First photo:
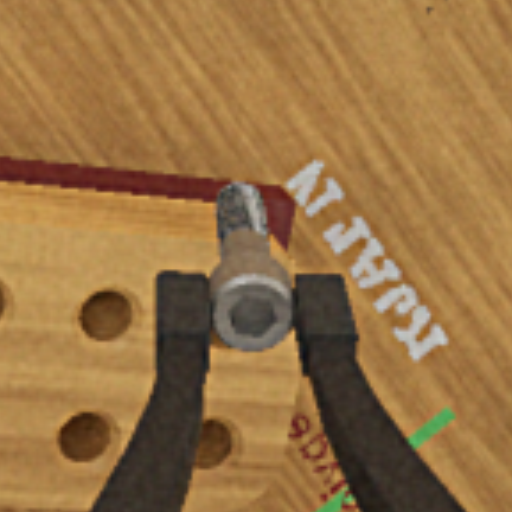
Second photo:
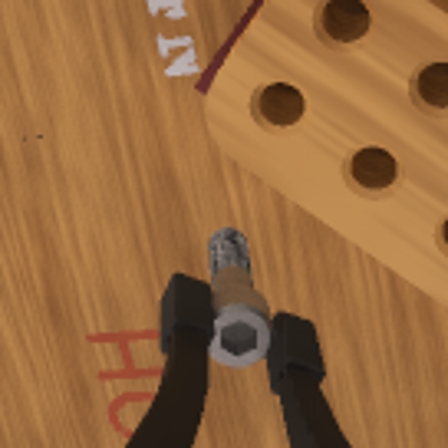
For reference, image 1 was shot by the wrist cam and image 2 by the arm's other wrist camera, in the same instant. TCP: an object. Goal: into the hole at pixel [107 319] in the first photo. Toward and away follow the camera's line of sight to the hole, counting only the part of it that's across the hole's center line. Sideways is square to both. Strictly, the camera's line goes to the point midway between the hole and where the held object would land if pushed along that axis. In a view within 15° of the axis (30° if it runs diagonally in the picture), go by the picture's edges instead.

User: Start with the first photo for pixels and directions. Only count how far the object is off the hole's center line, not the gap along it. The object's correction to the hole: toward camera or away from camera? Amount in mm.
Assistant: Away from camera, 10 mm.
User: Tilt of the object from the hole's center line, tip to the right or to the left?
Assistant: Right
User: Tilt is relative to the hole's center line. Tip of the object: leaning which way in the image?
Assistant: Right
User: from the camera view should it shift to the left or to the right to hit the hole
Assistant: to the left
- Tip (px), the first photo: [238, 203]
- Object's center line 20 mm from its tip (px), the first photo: [246, 264]
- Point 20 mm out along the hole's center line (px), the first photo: [131, 372]
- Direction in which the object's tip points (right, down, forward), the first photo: [0.00, -0.29, 0.96]
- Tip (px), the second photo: [227, 244]
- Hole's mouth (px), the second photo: [373, 171]
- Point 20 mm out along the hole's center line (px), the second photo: [364, 217]
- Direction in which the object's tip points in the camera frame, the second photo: [0.00, -0.29, 0.96]
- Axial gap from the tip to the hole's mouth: 11 mm
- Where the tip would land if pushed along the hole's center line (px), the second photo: [238, 219]
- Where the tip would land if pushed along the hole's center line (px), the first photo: [221, 181]
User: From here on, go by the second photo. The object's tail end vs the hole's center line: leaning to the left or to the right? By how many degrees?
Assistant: 13° right
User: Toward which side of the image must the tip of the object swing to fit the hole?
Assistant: Right
